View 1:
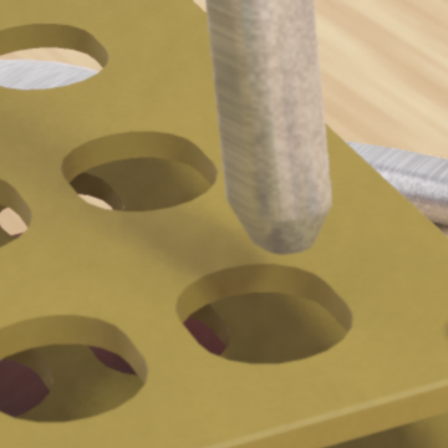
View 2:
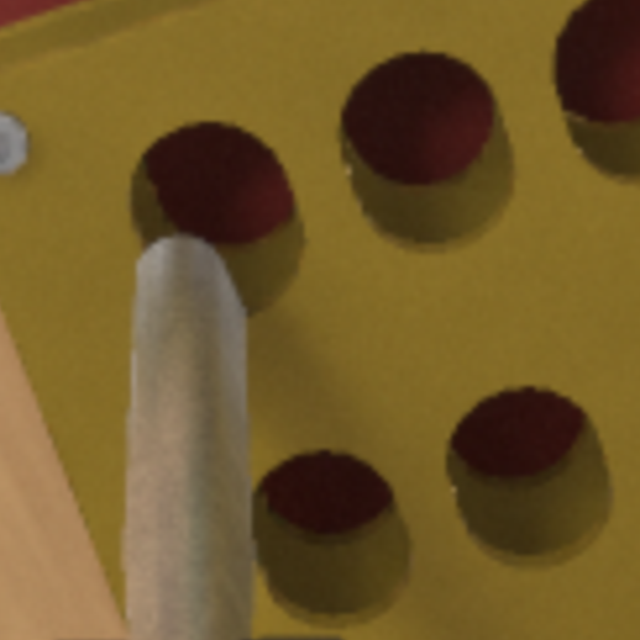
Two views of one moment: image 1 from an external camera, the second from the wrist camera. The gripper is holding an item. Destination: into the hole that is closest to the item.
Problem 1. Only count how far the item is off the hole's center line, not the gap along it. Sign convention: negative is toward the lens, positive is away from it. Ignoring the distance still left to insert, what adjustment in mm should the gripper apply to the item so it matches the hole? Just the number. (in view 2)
-3.5
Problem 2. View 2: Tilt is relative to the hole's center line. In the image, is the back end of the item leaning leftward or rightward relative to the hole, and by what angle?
Rightward, 2°
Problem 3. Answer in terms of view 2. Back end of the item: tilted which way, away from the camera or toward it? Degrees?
Away from the camera, 8°
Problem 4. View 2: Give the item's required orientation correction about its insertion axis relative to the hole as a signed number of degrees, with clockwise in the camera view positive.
5°
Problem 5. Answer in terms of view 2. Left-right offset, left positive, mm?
2.1 mm
